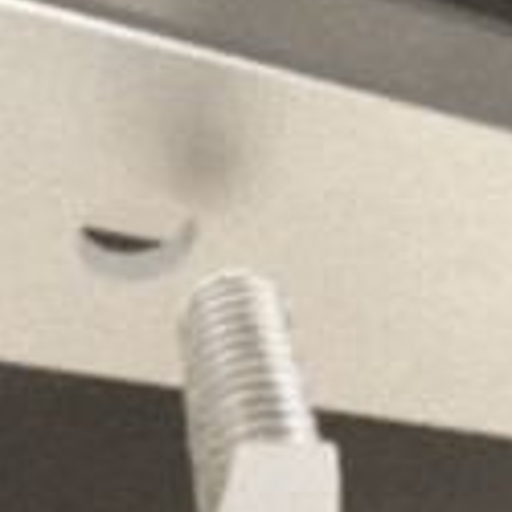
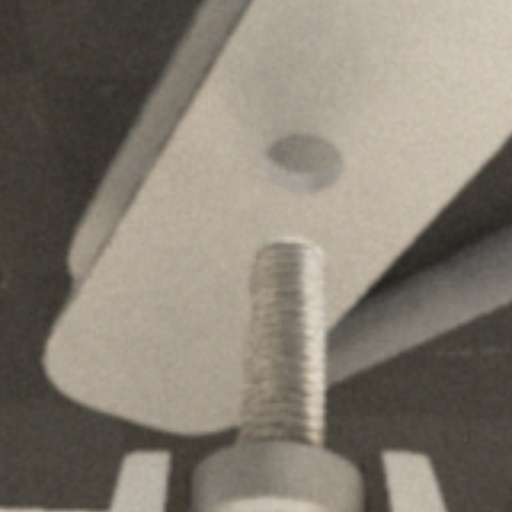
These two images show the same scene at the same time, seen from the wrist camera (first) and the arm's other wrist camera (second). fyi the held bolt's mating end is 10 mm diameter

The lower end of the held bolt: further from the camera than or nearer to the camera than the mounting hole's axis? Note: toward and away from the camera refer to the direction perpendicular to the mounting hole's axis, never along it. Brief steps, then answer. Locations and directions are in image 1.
Image 1: tip at [231, 308], mounting hole at [137, 237]
Image 2: tip at [289, 260], mounting hole at [303, 164]
Let g be the gap along the axis, d the offset away from image 1's camera, and s the offset to the right in image 1
s ≈ 7.5 mm
In image 1 it looks 7.5 mm out along the axis: 0.63 g + 0.78 d - 0.04 s = 7.5
In image 2 it looks -1.4 mm across the axis (right is positive): -1.0 d = -1.4
Solving: g = 10.6 mm, d = 1.4 mm
So: further
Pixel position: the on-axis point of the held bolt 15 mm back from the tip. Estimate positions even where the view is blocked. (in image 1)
[254, 436]
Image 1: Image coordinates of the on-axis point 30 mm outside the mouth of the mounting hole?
[159, 490]
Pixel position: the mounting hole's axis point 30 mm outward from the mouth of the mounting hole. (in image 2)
[296, 340]
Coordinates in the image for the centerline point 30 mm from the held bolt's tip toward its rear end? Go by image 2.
[279, 456]
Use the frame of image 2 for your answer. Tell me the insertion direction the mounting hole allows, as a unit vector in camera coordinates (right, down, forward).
[0.06, -0.73, 0.68]
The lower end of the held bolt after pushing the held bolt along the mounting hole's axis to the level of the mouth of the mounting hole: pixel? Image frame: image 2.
[291, 204]
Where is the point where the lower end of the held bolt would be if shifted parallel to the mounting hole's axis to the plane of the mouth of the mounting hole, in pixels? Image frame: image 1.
[219, 233]
